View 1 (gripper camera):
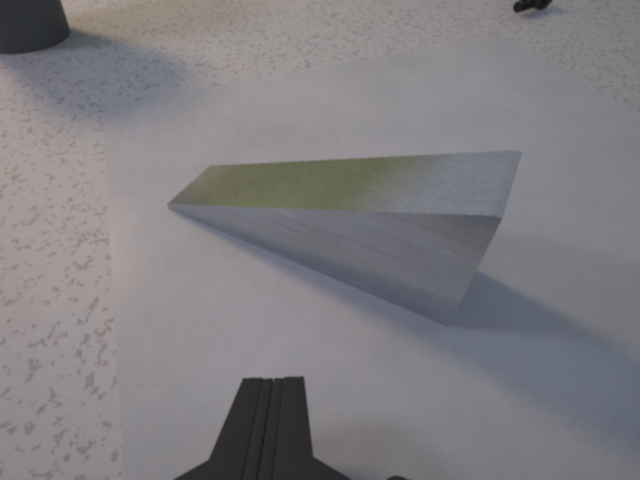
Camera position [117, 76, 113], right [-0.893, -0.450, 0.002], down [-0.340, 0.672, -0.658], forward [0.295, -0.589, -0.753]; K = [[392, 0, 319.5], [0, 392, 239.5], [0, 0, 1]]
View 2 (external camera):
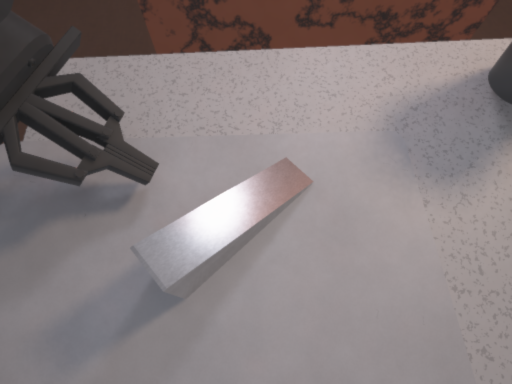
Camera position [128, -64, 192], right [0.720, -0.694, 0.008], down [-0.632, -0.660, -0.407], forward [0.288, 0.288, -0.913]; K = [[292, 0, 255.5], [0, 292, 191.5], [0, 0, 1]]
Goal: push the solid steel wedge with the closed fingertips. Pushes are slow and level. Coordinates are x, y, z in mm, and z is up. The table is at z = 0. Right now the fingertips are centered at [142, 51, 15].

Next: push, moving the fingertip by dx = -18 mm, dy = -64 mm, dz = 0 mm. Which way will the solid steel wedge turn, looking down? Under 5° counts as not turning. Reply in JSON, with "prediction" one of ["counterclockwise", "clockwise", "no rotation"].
{"prediction": "counterclockwise"}

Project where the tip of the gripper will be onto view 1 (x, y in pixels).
[422, 245]
